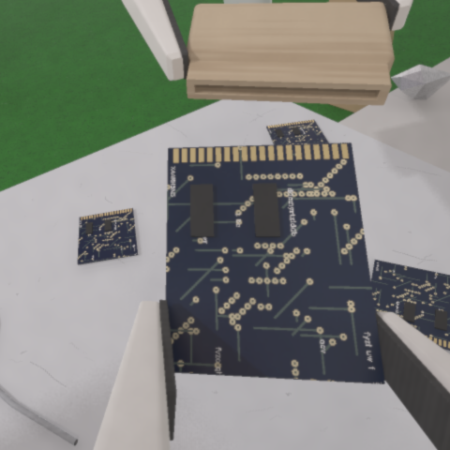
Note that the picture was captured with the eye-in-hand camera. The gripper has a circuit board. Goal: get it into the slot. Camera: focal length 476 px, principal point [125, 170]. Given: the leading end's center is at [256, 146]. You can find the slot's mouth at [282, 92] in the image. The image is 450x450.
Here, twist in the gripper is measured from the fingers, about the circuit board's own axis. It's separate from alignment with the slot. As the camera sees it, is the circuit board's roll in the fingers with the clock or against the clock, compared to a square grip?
against the clock

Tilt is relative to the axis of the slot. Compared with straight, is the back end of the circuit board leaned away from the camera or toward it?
Away from the camera

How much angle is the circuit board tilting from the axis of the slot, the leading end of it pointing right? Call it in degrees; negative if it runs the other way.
-6

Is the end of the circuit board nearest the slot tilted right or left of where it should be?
left

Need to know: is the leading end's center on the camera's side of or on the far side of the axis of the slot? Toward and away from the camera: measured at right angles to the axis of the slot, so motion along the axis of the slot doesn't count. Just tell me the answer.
far side

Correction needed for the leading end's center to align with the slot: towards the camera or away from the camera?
towards

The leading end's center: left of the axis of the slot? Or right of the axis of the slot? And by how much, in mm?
left, 5.5 mm

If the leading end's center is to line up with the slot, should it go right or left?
right
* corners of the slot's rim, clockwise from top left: [194, 85], [380, 90], [376, 99], [194, 93]
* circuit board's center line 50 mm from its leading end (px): [269, 376]
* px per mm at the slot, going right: 4.3
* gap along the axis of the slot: 14.6 mm
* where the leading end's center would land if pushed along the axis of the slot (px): [258, 101]
